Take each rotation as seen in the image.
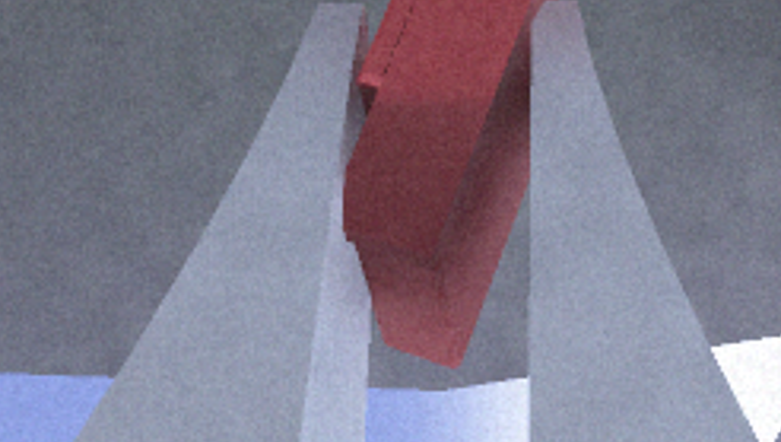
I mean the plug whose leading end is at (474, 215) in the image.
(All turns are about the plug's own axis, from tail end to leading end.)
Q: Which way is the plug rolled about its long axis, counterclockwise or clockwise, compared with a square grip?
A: clockwise
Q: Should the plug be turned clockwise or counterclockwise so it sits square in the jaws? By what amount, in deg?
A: 20.0 degrees counterclockwise
